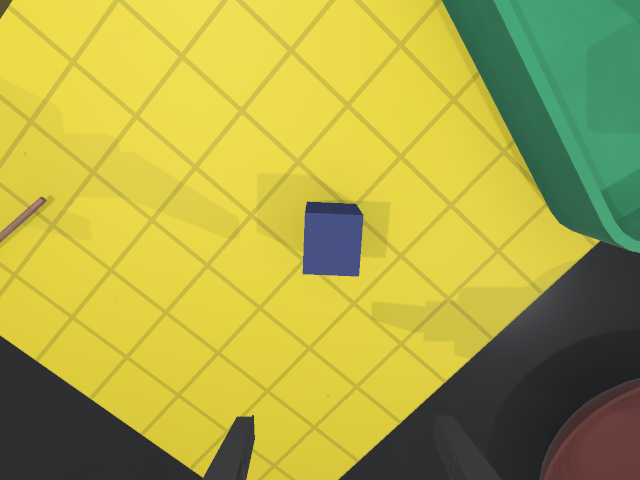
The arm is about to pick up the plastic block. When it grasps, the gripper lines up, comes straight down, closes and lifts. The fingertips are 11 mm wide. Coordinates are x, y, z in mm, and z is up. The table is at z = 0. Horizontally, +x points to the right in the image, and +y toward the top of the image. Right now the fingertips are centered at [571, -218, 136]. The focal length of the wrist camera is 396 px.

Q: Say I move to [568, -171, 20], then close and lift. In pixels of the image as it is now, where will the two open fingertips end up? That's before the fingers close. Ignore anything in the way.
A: [274, 237] and [382, 236]

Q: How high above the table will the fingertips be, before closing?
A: 20 mm

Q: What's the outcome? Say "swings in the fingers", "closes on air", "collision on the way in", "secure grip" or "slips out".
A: secure grip
